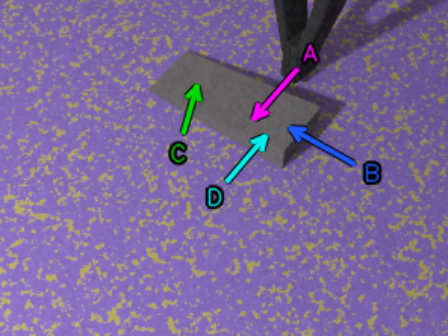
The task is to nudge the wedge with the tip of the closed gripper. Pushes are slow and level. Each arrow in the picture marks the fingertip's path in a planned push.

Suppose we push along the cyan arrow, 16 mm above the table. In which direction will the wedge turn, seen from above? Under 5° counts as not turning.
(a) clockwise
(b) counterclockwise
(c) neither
b
